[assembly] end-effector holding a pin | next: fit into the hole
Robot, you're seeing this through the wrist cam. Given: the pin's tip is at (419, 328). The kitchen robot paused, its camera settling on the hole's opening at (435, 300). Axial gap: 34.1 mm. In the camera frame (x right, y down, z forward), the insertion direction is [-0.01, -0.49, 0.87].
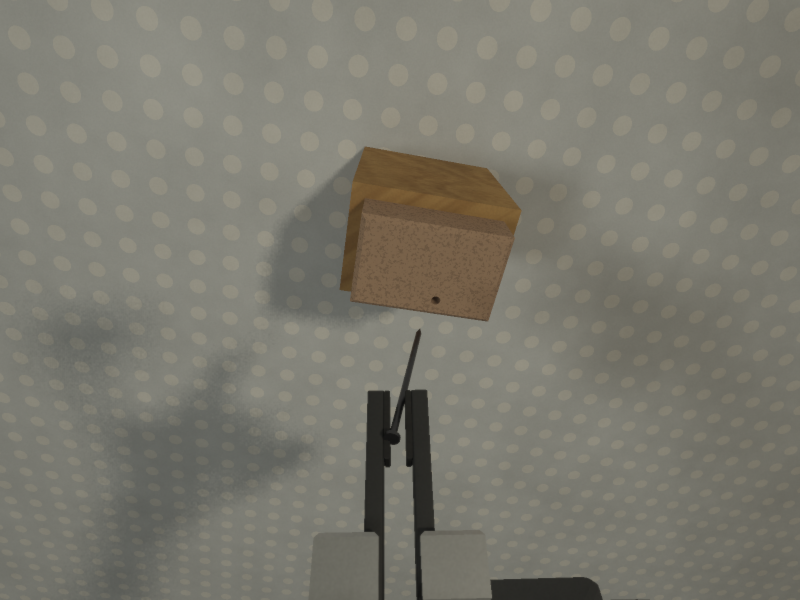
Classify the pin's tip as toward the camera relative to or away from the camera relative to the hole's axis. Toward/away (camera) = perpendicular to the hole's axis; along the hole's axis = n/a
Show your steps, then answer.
Leading end at (419, 328), hole at (435, 300)
Gap along the axis ≈ 34.1 mm
Pushed straight in, it lands at (415, 284)
Its miss has a component of 18.8 px toward the camera
Scale that way ≈ 2.09 px/mm
Offset = 18.8 / 2.09 = 9.0 mm
Answer: toward

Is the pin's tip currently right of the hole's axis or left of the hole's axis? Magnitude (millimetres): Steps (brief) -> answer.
Leading end at (419, 328), hole at (435, 300)
Gap along the axis ≈ 34.1 mm
Pushed straight in, it lands at (415, 284)
Its miss has a component of 17.5 px left
Scale that way ≈ 2.38 px/mm
Offset = 17.5 / 2.38 = 7.4 mm
Answer: 7.4 mm left

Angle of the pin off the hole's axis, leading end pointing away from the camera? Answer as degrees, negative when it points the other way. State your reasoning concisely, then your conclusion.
Leading end at (419, 328)
30 mm back along its center line: (404, 388)
If it were straight, that would be at (424, 385)
The difference has a component of 1.9 px away from the camera
At about 2.69 px/mm, that's 1.9 / 2.69 = 0.7 mm
Its tail end leans asin(0.7 / 30) = 1° that way, so its leading end points toward the camera
Answer: -1
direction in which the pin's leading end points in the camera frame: [0.18, -0.52, 0.83]
